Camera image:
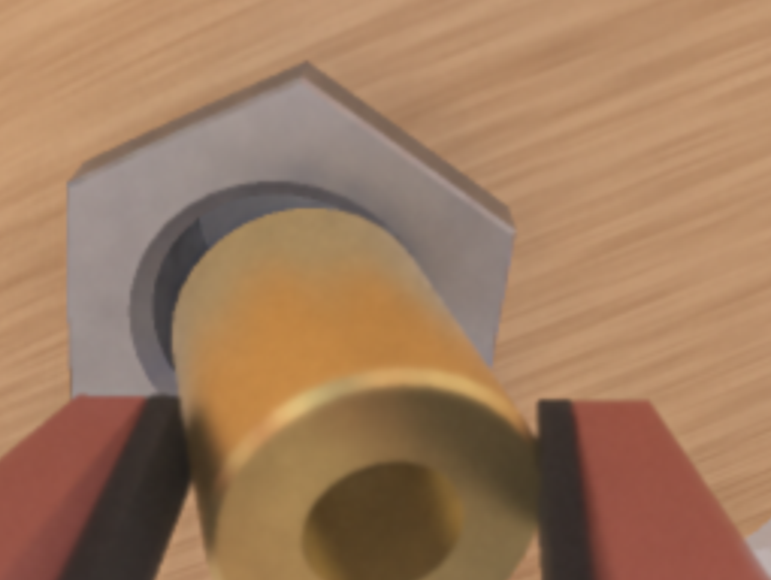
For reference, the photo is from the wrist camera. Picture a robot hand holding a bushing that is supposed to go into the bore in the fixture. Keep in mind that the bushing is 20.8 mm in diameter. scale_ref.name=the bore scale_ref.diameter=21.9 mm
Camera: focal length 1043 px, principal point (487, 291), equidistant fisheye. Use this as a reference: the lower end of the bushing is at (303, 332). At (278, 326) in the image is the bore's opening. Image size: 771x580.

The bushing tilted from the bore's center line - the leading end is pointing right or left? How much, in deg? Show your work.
Leading end at (303, 332)
20 mm back along its center line: (360, 475)
If it were straight, that would be at (283, 481)
The difference has a component of 75.8 px right
At about 16.08 px/mm, that's 75.8 / 16.08 = 4.7 mm
Its tail end leans asin(4.7 / 20) = 14° that way, so its leading end points left
=> 14° left
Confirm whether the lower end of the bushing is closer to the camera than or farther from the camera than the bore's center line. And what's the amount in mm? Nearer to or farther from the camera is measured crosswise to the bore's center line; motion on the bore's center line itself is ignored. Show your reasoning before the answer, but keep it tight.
Leading end at (303, 332), bore at (278, 326)
Gap along the axis ≈ 3.7 mm
Pushed straight in, it lands at (306, 311)
Its miss has a component of 19.3 px closer to the camera
Scale that way ≈ 10.87 px/mm
Offset = 19.3 / 10.87 = 1.8 mm
=> 1.8 mm closer
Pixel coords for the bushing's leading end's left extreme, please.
(172, 323)
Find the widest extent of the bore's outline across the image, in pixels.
263
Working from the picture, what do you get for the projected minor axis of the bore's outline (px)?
234
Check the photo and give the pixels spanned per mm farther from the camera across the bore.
10.8
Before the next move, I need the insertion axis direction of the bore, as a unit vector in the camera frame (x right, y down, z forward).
[-0.09, -0.42, 0.90]
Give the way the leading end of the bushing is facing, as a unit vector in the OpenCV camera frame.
[-0.33, -0.41, 0.85]
